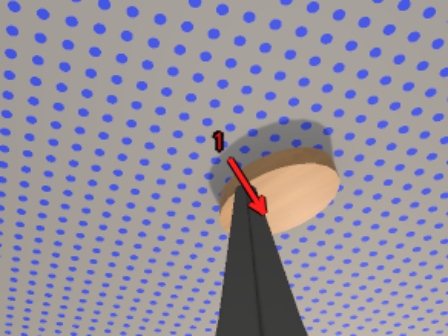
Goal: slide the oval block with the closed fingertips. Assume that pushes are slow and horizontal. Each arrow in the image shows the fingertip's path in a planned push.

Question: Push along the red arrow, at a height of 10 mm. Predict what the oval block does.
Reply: It slides, and turns counterclockwise by about 35° (seen from above).
